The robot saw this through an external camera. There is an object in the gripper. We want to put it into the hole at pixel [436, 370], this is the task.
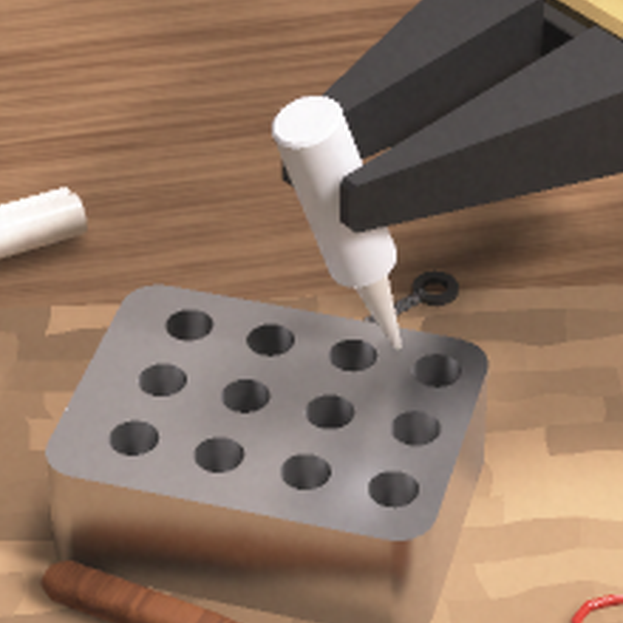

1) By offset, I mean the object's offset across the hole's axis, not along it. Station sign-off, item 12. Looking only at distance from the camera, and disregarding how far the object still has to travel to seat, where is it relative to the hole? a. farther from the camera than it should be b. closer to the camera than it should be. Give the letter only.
a
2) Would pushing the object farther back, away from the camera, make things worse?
Yes
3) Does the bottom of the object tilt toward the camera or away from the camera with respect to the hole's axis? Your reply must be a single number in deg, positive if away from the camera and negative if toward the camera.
7
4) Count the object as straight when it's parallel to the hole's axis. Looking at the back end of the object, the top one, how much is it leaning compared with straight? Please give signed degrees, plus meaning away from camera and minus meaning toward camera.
-7°
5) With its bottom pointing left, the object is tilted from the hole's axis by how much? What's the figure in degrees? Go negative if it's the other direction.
-16
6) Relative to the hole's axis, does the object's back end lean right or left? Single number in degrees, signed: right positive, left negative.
-16
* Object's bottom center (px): (397, 346)
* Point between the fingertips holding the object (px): (314, 184)
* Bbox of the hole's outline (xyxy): [412, 354, 461, 387]
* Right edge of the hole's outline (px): (461, 371)
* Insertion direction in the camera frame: [0.01, 0.81, 0.59]
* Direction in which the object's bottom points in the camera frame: [0.29, 0.71, 0.64]
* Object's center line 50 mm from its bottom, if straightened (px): (400, 201)
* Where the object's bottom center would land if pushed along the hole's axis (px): (397, 348)
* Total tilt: 17 deg
